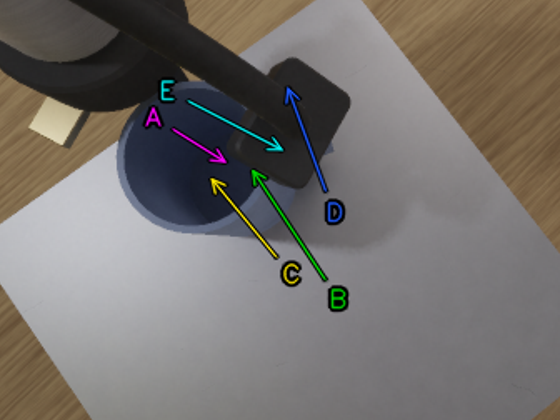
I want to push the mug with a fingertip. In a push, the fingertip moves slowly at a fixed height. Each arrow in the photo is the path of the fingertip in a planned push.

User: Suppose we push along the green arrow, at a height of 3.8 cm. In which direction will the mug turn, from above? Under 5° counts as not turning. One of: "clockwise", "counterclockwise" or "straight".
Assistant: counterclockwise
